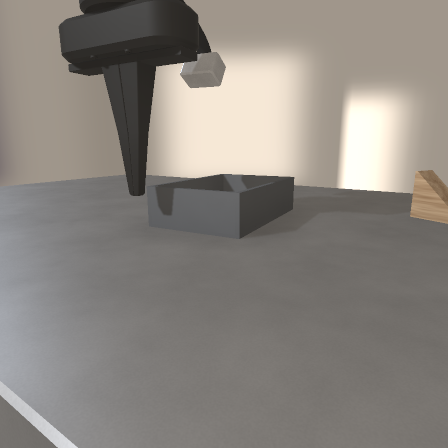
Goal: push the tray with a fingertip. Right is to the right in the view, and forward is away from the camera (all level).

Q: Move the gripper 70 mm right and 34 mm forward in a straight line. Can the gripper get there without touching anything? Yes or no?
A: No
